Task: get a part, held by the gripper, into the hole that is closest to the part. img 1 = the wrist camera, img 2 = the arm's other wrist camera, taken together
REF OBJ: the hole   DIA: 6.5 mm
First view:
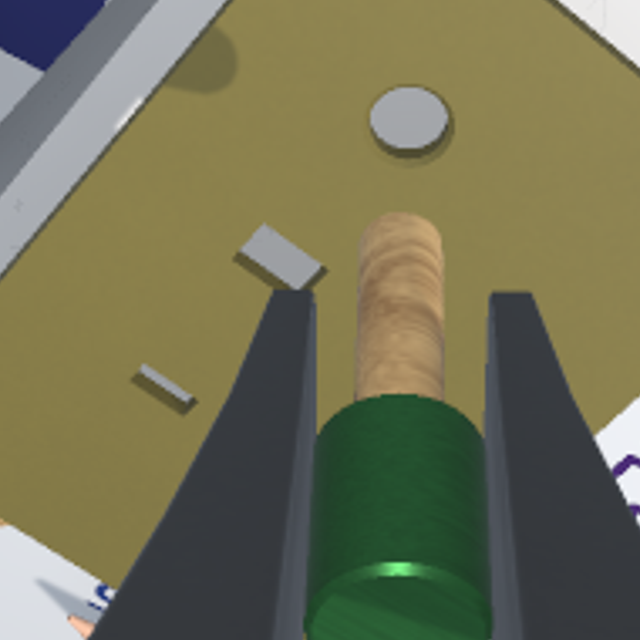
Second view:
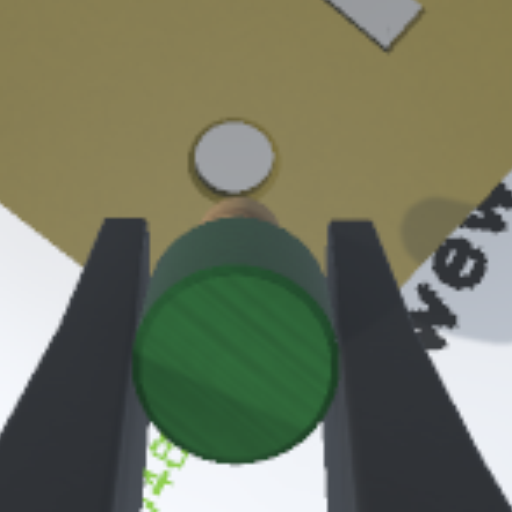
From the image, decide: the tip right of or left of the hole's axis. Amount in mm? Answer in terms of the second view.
Right, 1 mm
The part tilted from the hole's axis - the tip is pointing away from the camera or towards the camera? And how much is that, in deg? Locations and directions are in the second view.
Away, 8 degrees
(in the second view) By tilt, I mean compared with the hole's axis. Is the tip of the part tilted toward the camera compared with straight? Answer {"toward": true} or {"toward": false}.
{"toward": false}
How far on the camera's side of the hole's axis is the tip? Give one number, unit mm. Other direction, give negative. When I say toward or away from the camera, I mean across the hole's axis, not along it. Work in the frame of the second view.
0
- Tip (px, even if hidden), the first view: [400, 240]
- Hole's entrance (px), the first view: [408, 126]
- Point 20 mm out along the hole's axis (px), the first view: [408, 246]
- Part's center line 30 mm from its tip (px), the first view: [398, 531]
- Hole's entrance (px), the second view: [233, 162]
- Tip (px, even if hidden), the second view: [239, 236]
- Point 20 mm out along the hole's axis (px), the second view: [231, 240]
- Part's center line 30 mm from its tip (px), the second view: [236, 331]
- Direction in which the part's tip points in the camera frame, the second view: [0.05, -0.25, 0.97]
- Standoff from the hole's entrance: 19 mm
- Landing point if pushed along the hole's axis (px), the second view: [240, 162]
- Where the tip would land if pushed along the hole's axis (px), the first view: [401, 126]
